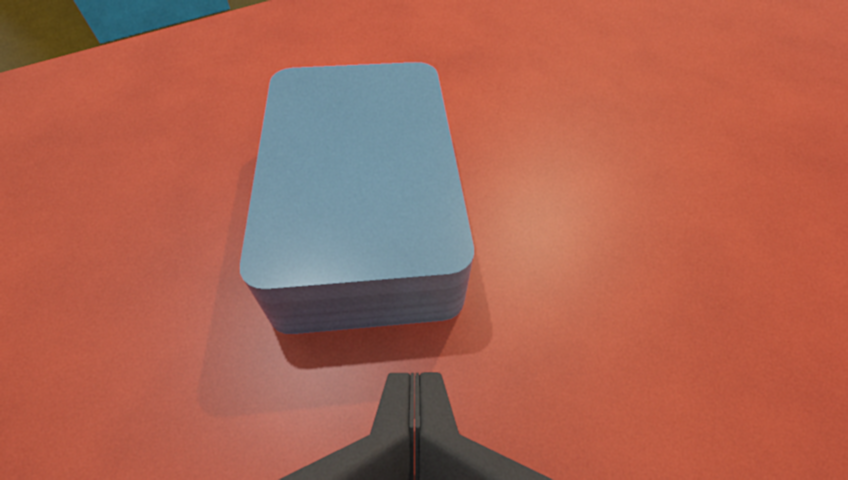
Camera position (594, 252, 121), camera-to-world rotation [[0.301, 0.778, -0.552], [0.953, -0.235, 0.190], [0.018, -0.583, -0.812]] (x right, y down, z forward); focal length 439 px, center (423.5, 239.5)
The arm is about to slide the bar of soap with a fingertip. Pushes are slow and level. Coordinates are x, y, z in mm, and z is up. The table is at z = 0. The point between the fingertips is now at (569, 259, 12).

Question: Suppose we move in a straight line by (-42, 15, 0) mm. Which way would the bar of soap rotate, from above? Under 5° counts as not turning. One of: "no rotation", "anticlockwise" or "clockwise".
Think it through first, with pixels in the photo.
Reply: The push goes from (414, 418) to (422, 260).
In the photo, it goes mostly up.
The center of mass is at (361, 182).
The push's line passes right of the center of mass.
Pushing up, right of the center of mass, turns it counterclockwise.
Answer: anticlockwise

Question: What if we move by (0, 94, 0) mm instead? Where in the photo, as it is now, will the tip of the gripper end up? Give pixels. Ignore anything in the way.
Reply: (738, 313)

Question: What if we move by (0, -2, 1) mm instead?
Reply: (405, 420)
